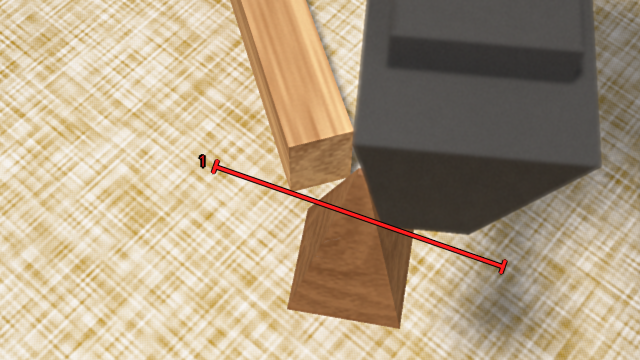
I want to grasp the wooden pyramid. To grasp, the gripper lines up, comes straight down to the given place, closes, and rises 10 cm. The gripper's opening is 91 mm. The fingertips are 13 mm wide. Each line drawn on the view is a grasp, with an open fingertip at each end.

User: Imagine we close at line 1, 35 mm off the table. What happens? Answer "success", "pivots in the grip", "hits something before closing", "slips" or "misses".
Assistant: success
